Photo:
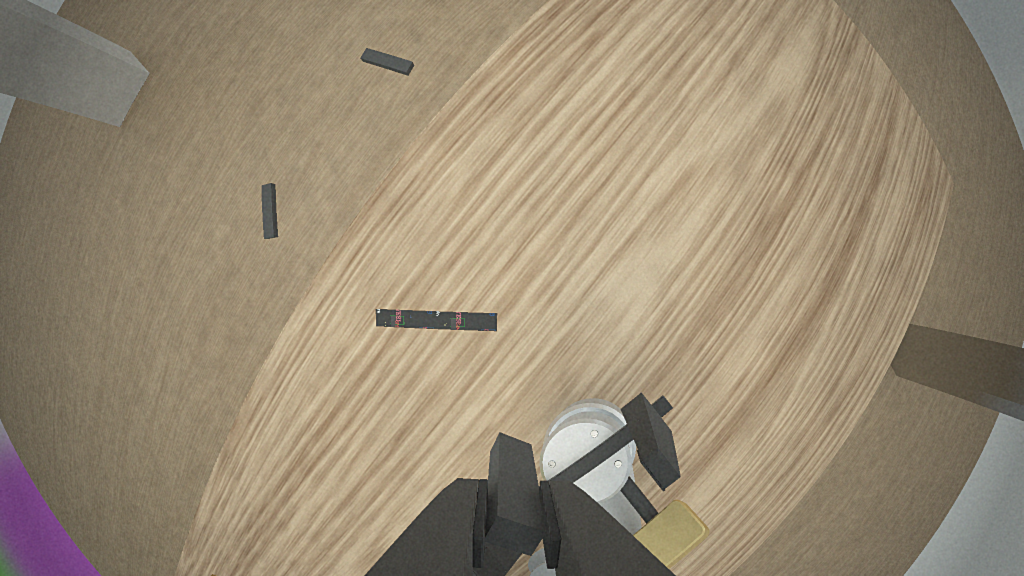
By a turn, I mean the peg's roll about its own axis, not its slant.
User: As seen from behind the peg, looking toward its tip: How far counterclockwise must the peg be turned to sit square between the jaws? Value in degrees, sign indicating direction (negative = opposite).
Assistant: 22

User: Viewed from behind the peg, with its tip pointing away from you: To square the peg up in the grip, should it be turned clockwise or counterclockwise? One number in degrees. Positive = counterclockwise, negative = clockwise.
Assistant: 22

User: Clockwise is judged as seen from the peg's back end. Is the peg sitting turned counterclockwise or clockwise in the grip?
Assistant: Clockwise
